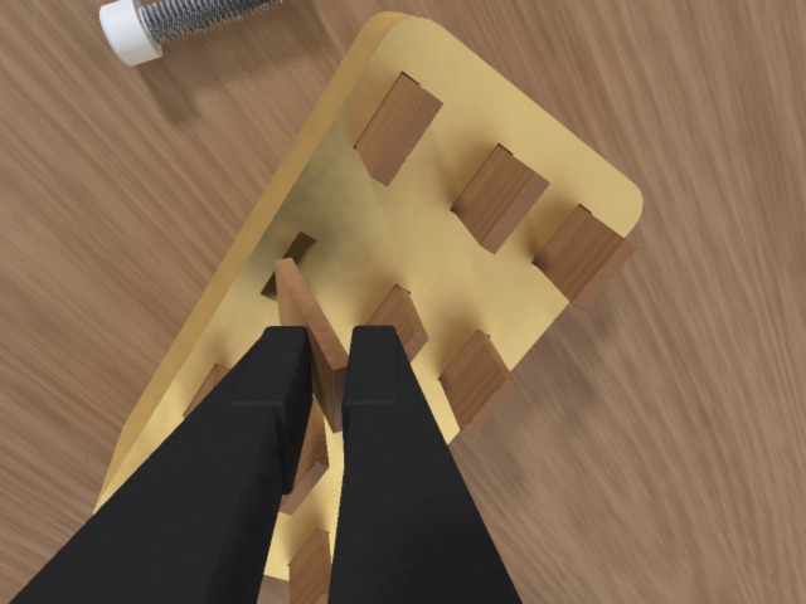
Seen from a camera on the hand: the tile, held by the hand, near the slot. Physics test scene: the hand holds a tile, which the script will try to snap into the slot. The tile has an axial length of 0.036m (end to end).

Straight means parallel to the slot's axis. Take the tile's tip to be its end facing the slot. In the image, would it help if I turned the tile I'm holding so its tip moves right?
Yes
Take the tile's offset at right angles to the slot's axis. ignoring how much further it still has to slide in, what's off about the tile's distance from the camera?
it's too far
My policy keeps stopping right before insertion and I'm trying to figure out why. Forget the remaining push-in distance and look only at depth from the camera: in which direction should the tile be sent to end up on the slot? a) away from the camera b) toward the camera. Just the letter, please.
b
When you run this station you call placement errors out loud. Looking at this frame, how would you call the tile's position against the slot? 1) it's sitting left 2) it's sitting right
1
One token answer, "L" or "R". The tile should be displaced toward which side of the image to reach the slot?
R
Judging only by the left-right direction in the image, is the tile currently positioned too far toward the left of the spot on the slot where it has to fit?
Yes
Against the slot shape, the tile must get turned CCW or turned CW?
CW
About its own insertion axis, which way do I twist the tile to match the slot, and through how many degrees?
Clockwise, through 35 degrees.
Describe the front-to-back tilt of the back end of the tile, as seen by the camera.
Leaning away from the camera
